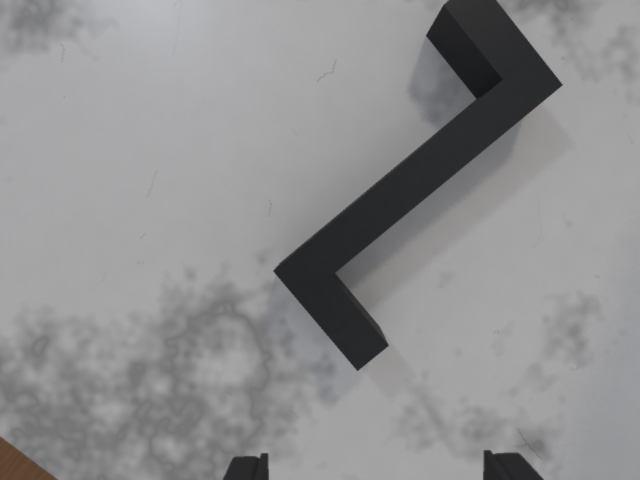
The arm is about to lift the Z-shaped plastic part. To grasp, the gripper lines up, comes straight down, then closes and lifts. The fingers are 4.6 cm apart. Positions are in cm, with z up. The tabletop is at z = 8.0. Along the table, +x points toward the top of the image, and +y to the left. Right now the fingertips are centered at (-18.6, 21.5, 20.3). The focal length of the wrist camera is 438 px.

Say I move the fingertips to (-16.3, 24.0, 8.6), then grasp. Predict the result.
A finger hits the Z-shaped plastic part on the way in.

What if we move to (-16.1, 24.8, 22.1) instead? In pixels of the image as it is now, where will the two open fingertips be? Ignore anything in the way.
(68, 394) and (333, 390)

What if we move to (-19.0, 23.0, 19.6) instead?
(207, 470) and (404, 468)

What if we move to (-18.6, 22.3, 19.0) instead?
(244, 444) and (431, 441)

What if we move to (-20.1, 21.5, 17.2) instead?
(283, 461) and (442, 459)

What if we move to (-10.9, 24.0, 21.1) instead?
(127, 106) and (371, 101)

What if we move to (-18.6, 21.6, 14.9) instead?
(287, 379) and (422, 377)

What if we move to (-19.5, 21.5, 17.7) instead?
(281, 449) and (446, 447)
